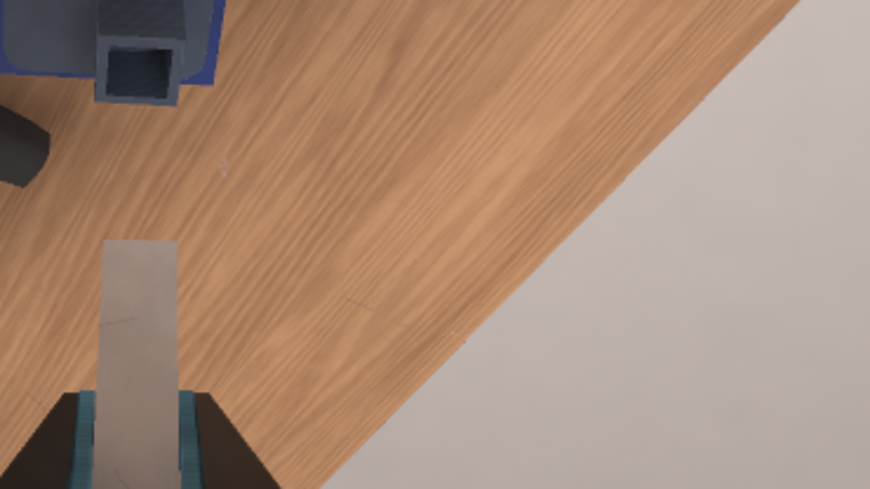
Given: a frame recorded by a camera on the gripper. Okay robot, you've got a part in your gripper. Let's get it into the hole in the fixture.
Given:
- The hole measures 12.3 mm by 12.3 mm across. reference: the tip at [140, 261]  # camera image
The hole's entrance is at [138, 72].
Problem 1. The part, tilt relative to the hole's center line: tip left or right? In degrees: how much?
Right, 1°
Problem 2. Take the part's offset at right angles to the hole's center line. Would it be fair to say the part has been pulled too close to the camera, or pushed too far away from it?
pulled
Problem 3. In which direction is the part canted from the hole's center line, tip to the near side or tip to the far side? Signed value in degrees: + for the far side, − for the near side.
-8
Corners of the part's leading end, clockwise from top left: [103, 239], [177, 240], [175, 282], [105, 280]
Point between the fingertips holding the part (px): [136, 407]
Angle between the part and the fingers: 29°
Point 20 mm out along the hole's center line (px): [138, 141]
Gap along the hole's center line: 50.1 mm
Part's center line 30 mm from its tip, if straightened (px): [140, 424]
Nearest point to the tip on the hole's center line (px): [139, 266]
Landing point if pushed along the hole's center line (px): [139, 68]
